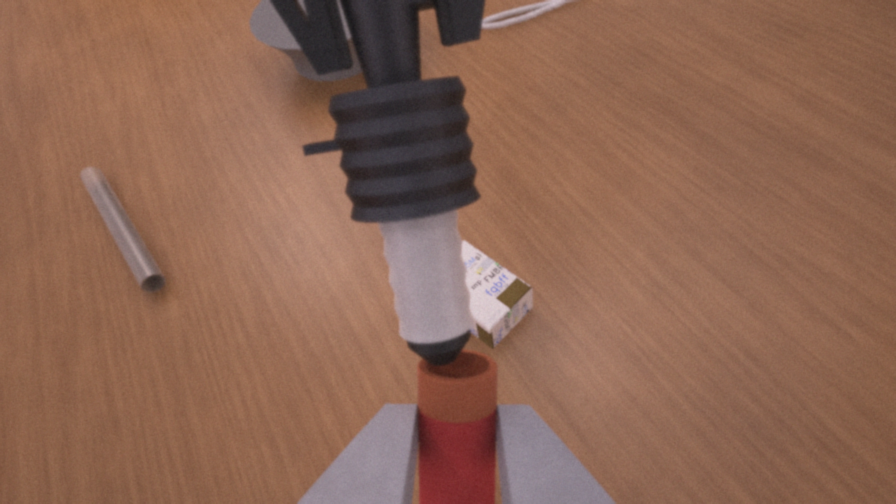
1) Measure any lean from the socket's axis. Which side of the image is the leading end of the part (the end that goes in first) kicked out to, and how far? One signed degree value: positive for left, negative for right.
-9°
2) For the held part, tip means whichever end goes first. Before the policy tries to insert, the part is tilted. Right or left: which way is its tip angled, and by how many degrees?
Right, 9 degrees
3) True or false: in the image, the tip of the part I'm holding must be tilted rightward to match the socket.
False
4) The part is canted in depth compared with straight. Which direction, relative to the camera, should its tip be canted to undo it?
Toward the camera
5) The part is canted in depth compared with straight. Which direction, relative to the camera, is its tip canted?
Away from the camera
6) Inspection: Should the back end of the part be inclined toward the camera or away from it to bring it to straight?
The back end should be inclined 5° away from the camera.
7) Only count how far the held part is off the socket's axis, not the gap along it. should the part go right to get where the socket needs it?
yes
